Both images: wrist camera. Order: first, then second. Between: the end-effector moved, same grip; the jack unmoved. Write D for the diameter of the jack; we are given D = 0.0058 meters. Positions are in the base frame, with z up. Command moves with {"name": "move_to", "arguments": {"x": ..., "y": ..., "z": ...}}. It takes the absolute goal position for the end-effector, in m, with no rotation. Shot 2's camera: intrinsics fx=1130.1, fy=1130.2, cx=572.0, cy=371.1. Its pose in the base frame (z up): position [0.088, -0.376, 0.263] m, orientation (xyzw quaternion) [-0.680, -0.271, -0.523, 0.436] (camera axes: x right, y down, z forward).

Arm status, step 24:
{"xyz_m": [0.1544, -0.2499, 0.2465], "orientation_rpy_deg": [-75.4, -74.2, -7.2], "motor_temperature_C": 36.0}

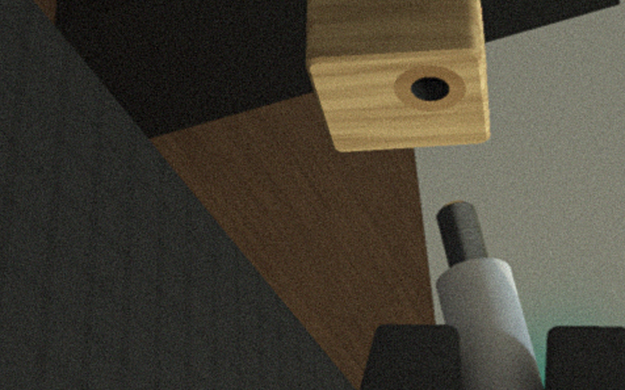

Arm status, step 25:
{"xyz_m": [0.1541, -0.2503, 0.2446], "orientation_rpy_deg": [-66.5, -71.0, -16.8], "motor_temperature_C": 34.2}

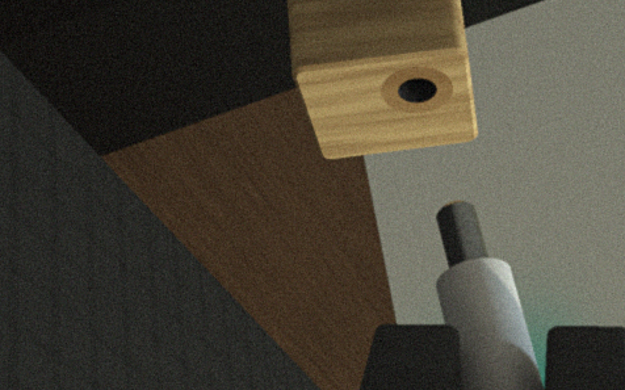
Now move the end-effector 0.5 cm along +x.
{"name": "move_to", "arguments": {"x": 0.1591, "y": -0.2503, "z": 0.2446}}
